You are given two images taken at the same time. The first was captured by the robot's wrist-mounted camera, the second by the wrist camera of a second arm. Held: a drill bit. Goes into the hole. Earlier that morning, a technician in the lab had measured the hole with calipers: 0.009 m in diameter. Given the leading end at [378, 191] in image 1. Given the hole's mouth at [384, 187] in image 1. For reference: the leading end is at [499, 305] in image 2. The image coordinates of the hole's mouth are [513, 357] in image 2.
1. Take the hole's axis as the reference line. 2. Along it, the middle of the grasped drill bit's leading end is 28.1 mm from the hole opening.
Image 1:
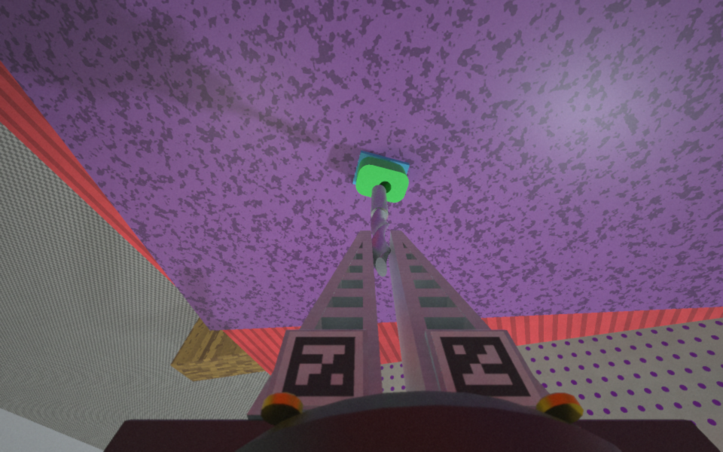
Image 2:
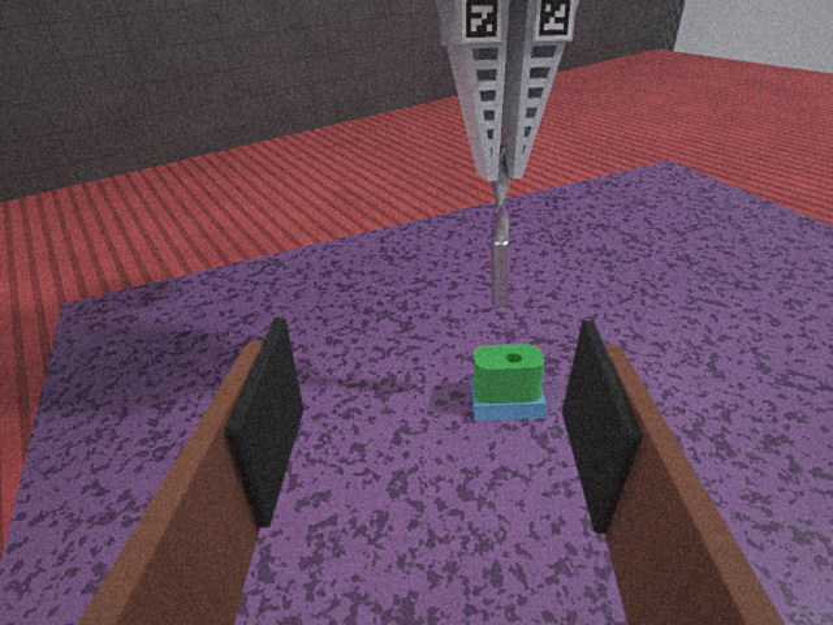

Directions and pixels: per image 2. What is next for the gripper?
Move the drill bit 8.2 mm right and 4.6 mm toward the camera. Then guide it straight in.

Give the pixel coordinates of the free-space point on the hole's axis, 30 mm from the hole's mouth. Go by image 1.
[387, 204]

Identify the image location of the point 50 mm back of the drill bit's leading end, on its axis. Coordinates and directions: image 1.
[380, 230]

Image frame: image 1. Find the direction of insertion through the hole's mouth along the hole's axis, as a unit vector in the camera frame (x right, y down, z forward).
[0.01, -0.46, 0.89]

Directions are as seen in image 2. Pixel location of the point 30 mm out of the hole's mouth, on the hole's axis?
[516, 306]

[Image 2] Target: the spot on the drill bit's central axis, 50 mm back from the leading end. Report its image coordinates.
[500, 208]

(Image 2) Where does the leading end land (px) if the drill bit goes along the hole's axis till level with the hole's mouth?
[498, 352]

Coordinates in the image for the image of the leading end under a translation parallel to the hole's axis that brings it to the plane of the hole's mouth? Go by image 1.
[377, 176]

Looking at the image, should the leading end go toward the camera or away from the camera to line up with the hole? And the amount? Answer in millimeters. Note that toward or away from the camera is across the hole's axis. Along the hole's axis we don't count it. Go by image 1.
Away, 8.4 mm
